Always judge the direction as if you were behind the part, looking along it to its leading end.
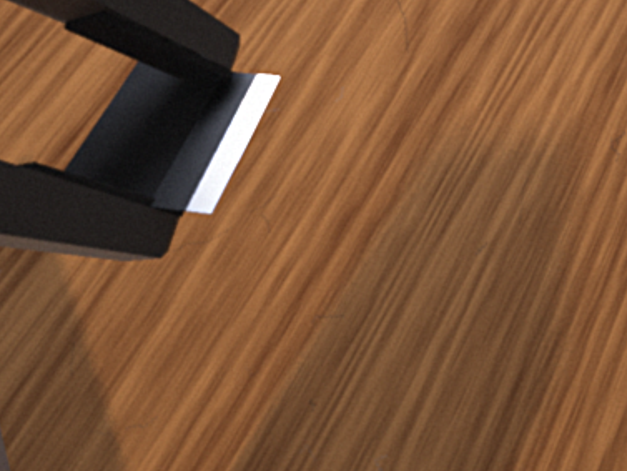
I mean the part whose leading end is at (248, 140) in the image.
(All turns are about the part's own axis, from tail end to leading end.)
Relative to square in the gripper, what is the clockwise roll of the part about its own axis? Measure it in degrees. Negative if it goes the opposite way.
-17
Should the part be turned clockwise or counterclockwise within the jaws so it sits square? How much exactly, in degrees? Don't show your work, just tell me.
17 deg clockwise
